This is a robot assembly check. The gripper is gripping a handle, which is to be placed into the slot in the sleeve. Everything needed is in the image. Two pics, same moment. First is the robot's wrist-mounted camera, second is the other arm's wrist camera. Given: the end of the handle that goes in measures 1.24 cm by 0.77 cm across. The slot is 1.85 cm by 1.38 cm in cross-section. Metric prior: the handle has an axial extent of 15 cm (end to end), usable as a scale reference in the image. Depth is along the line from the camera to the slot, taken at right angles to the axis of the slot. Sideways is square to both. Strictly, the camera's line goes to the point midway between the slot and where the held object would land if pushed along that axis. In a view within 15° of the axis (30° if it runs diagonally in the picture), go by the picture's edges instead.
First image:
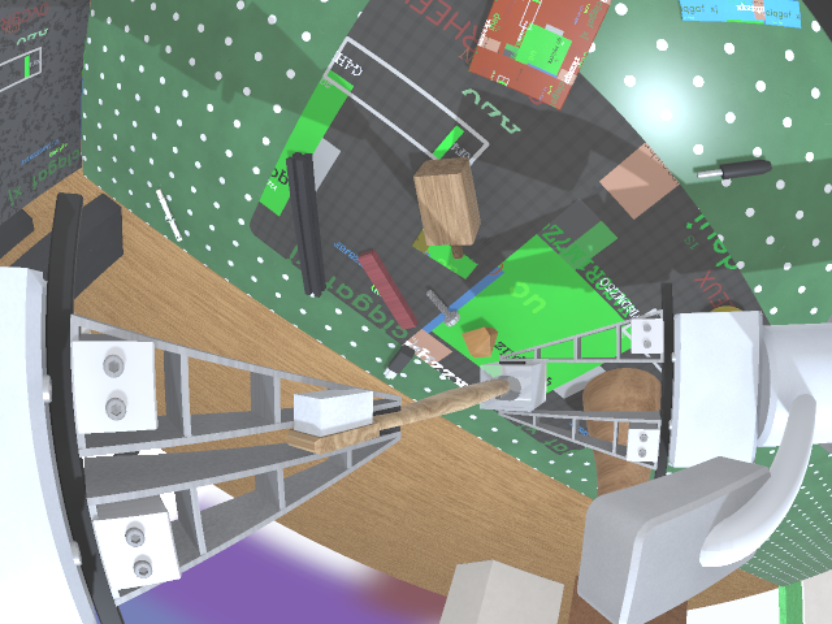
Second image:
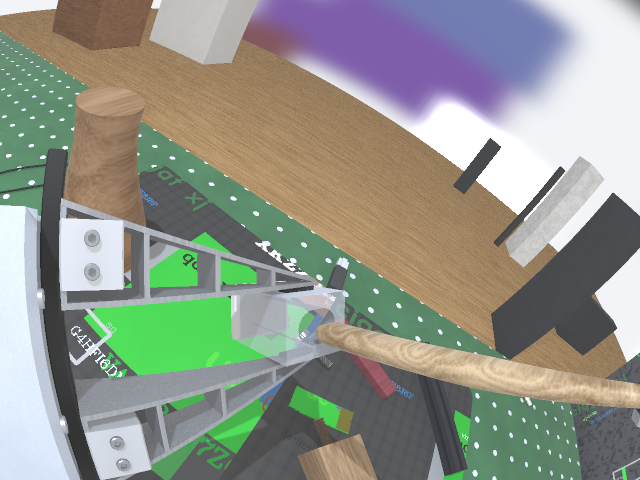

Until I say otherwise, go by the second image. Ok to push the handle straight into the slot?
Not yet. Roll the handle 2 deg counterclockwise, as seen from its rear end. Shift the handle 2 mm closer to the camera. Then slide it straight in.
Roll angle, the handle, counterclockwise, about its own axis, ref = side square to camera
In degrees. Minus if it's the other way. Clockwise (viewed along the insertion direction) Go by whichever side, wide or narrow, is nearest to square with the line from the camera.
+20
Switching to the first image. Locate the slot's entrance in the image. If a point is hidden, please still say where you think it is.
(505, 388)
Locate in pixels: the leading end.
(501, 385)
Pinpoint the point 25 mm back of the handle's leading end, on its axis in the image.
(485, 390)
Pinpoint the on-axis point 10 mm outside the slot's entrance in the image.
(499, 390)
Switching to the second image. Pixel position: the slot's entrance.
(317, 326)
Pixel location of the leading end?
(322, 330)
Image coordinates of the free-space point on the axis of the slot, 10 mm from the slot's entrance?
(336, 332)
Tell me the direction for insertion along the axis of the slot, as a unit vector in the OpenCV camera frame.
[-0.68, 0.00, 0.73]
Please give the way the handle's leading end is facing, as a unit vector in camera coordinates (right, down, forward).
[-0.68, -0.02, 0.73]
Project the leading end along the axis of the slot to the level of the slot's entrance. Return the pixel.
(321, 330)
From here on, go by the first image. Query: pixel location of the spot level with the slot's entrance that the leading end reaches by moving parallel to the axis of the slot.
(501, 385)
